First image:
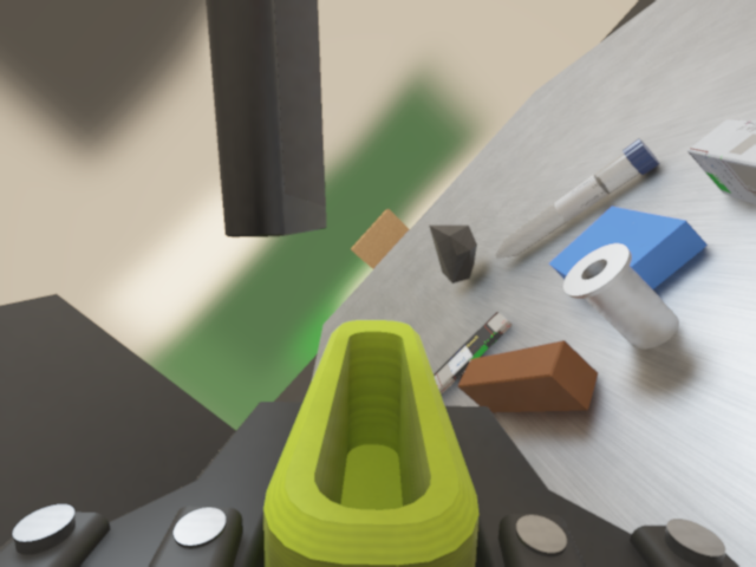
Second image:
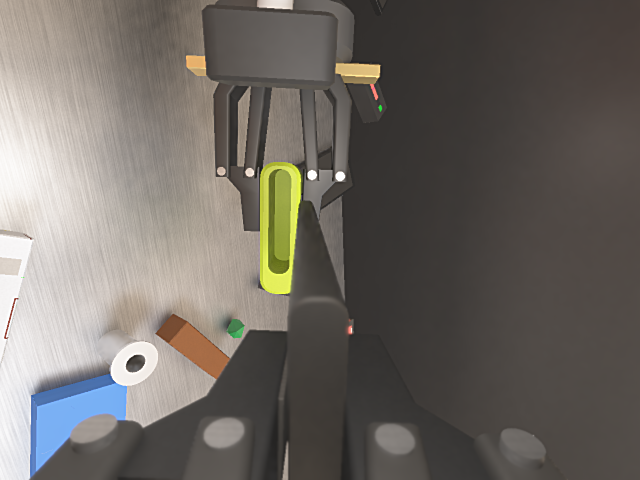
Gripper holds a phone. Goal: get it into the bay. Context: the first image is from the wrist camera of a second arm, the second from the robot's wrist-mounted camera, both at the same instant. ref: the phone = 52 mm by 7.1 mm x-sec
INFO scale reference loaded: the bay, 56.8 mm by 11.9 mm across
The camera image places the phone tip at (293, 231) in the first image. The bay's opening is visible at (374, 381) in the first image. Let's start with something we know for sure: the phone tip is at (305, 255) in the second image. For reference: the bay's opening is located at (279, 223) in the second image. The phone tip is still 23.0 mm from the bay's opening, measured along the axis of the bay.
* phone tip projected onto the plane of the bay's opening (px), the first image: (294, 355)
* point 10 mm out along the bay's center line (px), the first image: (376, 320)
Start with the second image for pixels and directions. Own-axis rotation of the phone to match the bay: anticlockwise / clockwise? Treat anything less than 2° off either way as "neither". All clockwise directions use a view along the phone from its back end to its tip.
neither
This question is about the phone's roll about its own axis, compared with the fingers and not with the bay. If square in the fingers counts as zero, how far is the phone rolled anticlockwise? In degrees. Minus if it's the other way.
+1
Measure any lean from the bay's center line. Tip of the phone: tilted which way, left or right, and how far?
2° to the left
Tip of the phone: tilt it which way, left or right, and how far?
2° to the right
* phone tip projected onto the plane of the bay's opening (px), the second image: (306, 244)
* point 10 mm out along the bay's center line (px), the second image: (277, 226)
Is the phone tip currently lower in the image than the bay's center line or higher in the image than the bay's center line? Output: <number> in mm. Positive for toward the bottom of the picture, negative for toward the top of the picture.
+11.6
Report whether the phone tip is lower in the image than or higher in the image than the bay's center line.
lower
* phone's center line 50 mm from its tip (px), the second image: (307, 293)
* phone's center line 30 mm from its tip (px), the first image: (283, 47)
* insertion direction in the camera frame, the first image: [-0.02, 0.98, 0.17]
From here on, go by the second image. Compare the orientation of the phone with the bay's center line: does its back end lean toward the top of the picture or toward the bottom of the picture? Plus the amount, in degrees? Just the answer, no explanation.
0°
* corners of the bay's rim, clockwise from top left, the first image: (350, 330), (401, 332), (438, 510), (305, 507)
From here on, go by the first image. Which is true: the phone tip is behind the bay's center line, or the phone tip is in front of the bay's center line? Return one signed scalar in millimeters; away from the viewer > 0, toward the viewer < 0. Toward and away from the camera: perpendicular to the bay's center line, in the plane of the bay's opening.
+12.7
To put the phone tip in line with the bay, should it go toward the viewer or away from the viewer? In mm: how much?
toward, 12.7 mm
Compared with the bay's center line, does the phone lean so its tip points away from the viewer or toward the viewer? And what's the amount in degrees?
0°
